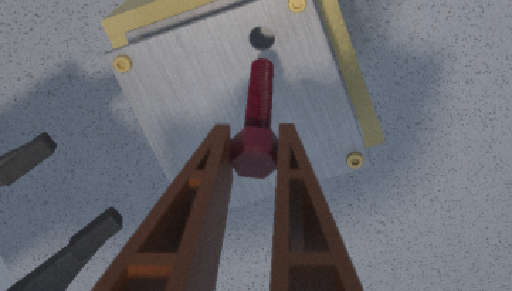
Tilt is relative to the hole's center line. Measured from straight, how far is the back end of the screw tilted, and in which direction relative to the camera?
17.6°, away from the camera
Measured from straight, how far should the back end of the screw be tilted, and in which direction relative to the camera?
17.6°, toward the camera
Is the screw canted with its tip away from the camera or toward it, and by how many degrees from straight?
Tip toward the camera, 17.6°
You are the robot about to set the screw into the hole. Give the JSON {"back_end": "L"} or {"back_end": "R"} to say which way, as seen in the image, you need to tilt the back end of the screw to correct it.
{"back_end": "L"}
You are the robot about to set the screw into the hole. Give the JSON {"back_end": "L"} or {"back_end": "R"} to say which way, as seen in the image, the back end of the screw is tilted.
{"back_end": "R"}
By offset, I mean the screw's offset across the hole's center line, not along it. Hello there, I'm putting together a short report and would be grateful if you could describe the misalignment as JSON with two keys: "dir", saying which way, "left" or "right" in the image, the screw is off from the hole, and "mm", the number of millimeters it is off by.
{"dir": "right", "mm": 2}
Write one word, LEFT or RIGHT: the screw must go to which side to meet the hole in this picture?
LEFT
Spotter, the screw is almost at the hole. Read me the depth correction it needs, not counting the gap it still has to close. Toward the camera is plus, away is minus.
+6 mm
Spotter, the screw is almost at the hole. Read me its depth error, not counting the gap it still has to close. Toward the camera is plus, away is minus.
-6 mm
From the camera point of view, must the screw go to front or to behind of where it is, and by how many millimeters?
To front, 6 mm
